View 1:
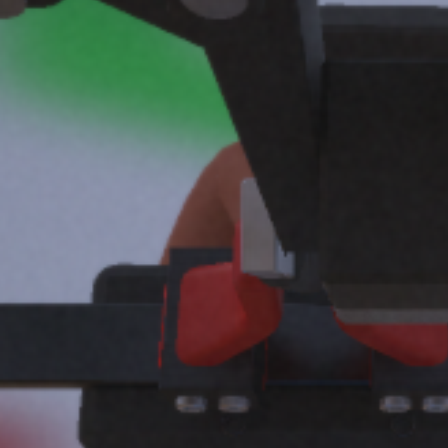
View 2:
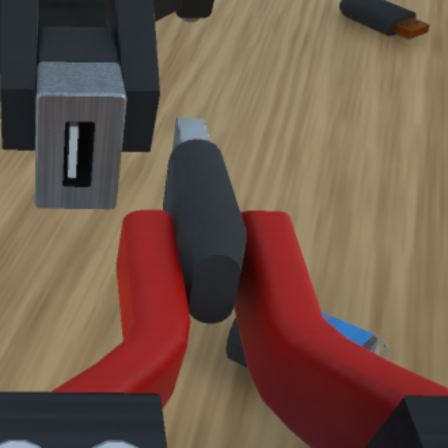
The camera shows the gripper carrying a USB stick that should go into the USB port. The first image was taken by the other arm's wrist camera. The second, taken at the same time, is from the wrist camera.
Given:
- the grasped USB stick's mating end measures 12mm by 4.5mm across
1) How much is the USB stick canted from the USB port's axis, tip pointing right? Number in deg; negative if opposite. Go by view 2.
3

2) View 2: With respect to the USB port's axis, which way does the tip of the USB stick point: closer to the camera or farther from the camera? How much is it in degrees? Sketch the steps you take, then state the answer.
If it were straight, the USB stick would be seen about 30° from end-on
It's seen about 23° from end-on
Its back end leans 30 - 23 = 7° closer to the camera, so its tip points farther from the camera
Final answer: farther, 7°
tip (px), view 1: (259, 225)
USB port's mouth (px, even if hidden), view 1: (396, 236)
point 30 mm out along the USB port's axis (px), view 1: (396, 276)
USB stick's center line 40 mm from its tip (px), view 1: (312, 252)
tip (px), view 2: (185, 152)
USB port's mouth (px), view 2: (78, 155)
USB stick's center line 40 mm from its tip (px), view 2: (212, 284)
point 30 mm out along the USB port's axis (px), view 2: (85, 263)
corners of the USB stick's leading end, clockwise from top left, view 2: (176, 116), (204, 118), (194, 186), (167, 185)
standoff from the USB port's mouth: 1.9 mm
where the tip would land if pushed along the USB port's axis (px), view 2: (183, 147)
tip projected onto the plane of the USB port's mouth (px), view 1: (257, 222)

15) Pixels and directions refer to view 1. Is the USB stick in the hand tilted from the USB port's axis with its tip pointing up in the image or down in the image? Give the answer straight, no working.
down

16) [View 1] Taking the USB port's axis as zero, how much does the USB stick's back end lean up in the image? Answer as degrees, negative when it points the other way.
6
